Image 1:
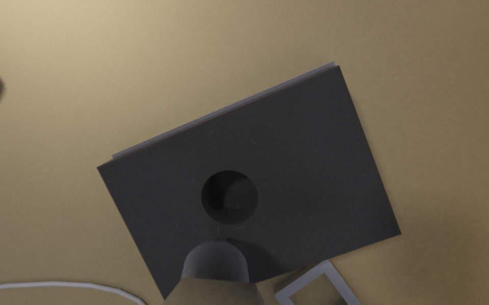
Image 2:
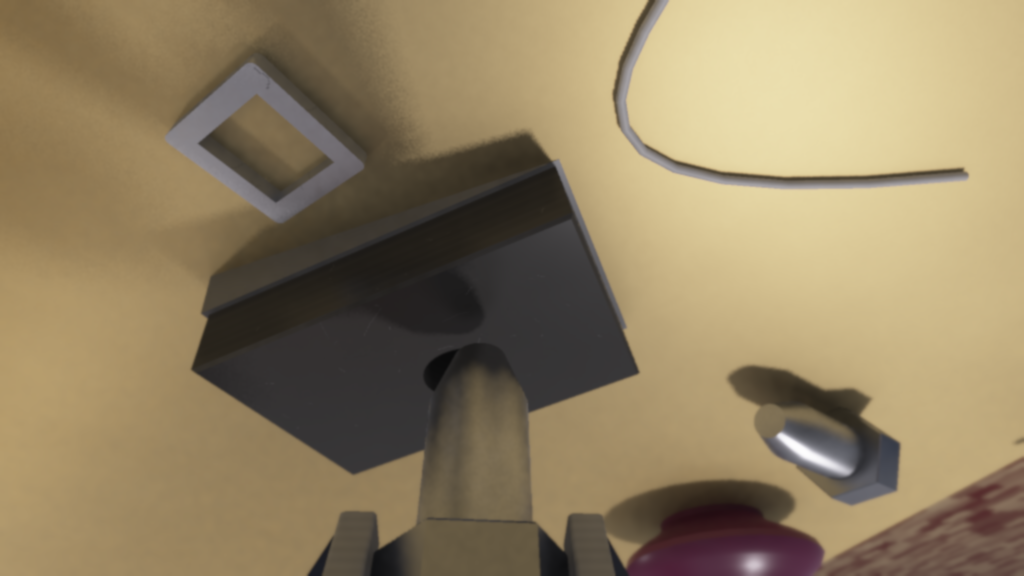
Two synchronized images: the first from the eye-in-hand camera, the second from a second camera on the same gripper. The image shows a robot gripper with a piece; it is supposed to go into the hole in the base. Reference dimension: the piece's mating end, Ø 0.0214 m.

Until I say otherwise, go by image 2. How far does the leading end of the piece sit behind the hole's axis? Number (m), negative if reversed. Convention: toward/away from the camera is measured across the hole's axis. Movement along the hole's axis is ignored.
-0.0176
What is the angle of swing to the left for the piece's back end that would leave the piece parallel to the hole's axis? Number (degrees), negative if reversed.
-7.7
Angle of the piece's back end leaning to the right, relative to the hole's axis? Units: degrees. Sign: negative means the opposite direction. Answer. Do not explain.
-7.7
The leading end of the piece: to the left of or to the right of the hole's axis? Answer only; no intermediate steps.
Right
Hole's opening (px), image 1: (229, 198)
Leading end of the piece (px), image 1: (216, 252)
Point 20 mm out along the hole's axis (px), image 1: (222, 218)
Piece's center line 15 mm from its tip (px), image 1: (215, 274)
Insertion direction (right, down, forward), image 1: [0.08, -0.21, 0.97]
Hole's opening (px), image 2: (464, 373)
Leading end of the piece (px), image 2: (480, 358)
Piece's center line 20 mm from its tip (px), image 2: (477, 435)
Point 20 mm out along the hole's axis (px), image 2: (471, 440)
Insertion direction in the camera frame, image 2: [-0.15, -0.69, 0.70]
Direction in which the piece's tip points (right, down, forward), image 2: [-0.02, -0.70, 0.72]
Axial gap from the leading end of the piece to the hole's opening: 0.0092 m
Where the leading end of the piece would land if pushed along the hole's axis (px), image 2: (476, 329)
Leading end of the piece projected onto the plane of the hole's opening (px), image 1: (219, 241)
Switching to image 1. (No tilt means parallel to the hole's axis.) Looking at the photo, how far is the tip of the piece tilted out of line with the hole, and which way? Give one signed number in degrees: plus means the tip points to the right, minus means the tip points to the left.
-7.4°
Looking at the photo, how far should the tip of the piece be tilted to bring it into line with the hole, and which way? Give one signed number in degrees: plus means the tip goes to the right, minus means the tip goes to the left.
7.4°
